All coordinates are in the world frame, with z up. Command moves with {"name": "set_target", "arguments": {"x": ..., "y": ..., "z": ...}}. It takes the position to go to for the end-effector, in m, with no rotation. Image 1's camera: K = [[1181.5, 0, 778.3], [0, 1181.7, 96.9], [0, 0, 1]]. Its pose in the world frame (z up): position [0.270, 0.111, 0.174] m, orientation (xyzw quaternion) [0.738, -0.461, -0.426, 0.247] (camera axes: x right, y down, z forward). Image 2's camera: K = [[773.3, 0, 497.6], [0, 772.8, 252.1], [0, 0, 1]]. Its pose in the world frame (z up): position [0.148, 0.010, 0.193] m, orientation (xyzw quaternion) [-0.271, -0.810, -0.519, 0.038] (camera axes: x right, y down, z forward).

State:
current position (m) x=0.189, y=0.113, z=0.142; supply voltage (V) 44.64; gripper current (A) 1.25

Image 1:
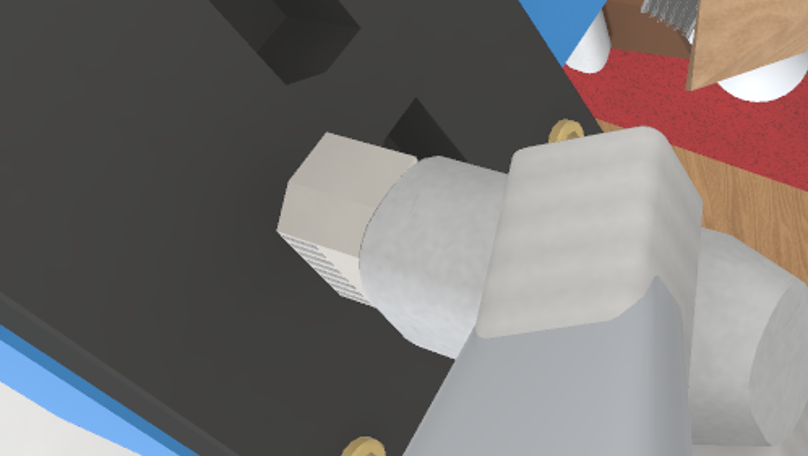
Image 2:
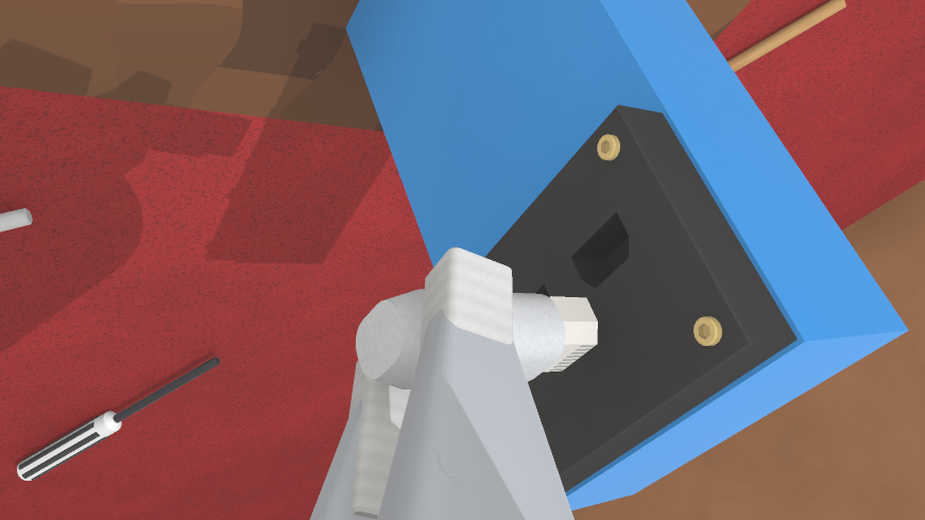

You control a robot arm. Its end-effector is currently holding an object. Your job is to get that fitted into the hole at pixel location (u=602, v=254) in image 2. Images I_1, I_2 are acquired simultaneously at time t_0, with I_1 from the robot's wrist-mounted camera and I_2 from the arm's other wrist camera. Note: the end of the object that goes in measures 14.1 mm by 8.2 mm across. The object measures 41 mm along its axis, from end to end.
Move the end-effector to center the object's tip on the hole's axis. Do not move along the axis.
{"name": "set_target", "arguments": {"x": 0.180, "y": 0.107, "z": 0.131}}
